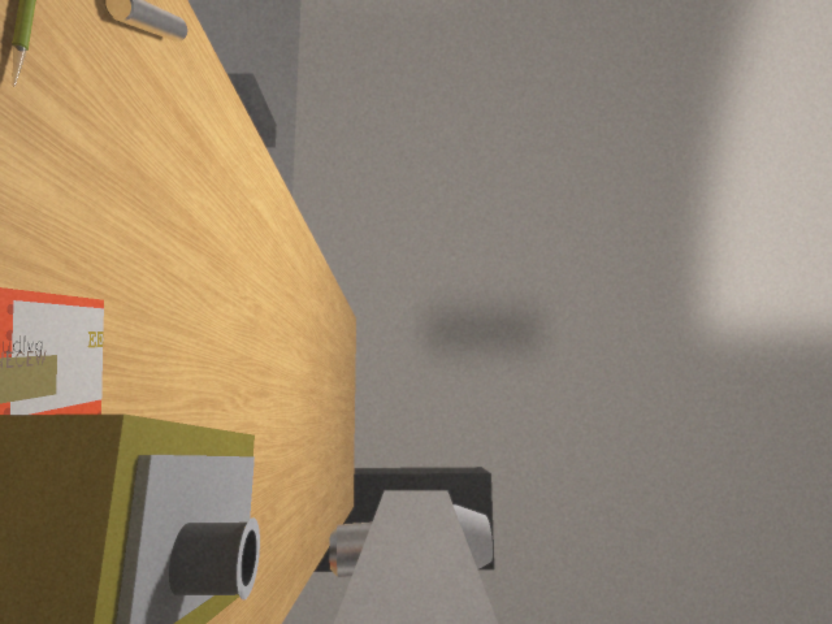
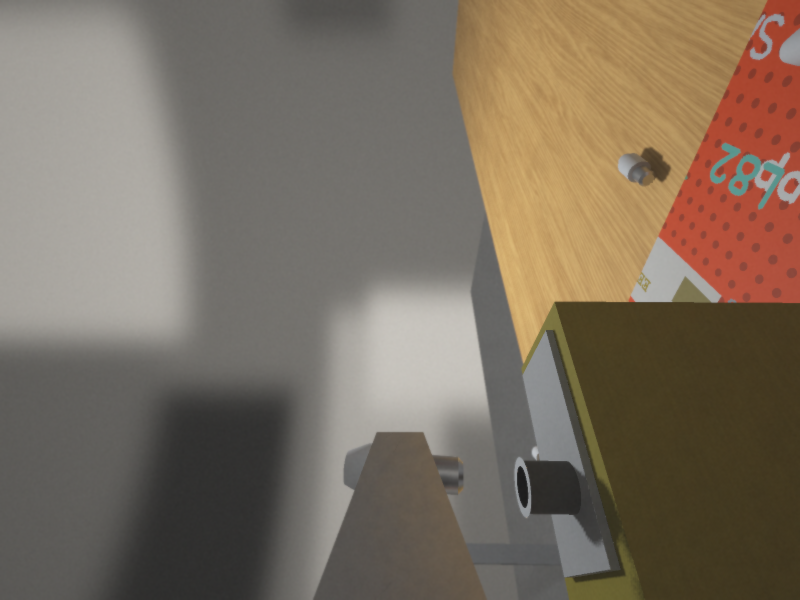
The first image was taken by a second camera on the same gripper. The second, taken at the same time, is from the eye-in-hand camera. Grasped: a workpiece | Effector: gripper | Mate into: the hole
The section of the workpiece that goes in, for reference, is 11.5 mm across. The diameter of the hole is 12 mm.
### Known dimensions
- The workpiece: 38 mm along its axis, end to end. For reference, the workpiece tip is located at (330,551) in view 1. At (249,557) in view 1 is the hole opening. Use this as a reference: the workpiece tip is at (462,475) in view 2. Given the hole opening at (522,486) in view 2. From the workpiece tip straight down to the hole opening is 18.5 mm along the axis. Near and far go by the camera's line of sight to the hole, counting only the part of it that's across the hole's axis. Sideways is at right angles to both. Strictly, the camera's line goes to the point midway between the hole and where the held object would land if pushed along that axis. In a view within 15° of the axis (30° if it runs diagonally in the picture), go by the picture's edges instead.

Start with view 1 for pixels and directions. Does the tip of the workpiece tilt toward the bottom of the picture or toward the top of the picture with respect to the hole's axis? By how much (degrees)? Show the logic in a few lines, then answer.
Tip at (330,551)
30 mm back along its center line: (454,540)
If it were straight, that would be at (456,549)
The difference has a component of 9.1 px toward the top of the picture
At about 4.53 px/mm, that's 9.1 / 4.53 = 2.0 mm
Its back end leans asin(2.0 / 30) = 4° that way, so its tip points toward the bottom of the picture
Answer: Down, 4°

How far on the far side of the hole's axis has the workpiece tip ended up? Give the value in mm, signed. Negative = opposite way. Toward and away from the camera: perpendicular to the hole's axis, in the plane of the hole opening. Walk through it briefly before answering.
View 1: tip at (330,551), hole at (249,557)
View 2: tip at (462,475), hole at (522,486)
Let g be the gap along the axis, d the offset away from view 1's camera, and s the offset downward in view 1
s ≈ -1.1 mm
In view 1 it looks 18.6 mm out along the axis: 0.96 g + 0.27 d = 18.6
In view 2 it looks -2.9 mm across the axis (down is positive): -1.0 d - 0.07 s = -2.9
Solving: g = 18.5 mm, d = 3.0 mm
Answer: 3.0

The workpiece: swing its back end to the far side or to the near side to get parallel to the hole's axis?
Near side
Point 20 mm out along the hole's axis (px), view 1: (335,556)
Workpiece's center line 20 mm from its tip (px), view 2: (401,471)
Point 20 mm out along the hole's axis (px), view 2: (459,485)
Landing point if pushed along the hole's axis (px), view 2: (520,476)
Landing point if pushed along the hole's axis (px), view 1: (253,552)

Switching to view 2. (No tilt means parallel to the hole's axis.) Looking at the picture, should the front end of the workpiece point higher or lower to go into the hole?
higher

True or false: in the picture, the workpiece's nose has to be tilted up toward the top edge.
True

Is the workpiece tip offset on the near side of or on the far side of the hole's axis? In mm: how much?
Far side, 1.4 mm

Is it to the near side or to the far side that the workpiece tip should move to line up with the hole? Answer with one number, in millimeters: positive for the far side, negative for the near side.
-1.4
